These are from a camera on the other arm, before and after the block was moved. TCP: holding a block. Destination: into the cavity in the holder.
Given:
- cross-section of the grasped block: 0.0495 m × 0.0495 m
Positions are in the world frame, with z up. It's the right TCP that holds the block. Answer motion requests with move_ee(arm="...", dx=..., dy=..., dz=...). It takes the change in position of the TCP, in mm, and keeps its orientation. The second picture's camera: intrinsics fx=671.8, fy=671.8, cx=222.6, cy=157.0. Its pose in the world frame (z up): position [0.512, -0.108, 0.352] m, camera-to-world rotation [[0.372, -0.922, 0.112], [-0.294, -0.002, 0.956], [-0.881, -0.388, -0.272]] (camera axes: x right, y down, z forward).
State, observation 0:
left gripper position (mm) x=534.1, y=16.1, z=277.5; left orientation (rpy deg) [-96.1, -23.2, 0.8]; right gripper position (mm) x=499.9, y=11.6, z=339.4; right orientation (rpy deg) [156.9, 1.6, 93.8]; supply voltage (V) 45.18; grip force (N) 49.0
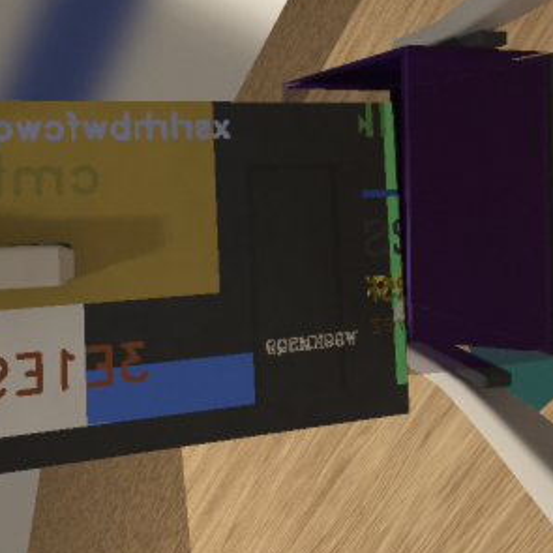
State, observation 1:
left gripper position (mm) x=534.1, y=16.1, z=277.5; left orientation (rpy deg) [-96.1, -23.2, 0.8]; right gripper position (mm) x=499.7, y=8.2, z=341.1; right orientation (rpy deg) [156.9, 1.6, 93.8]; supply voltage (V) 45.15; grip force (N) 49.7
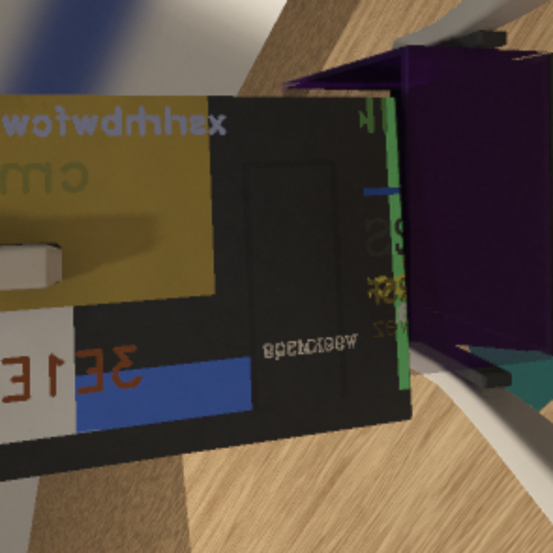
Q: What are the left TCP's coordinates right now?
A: x=534.1, y=16.1, z=277.5
